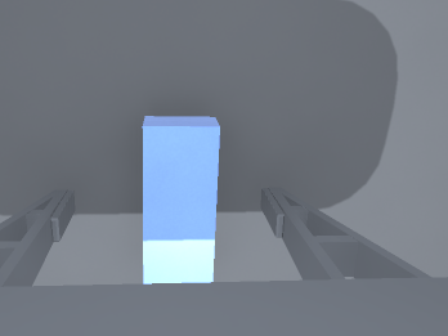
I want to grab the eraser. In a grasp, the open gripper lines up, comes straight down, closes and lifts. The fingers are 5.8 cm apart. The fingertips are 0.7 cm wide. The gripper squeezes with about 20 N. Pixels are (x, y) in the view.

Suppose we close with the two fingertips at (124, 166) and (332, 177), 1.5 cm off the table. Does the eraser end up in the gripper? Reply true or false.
false
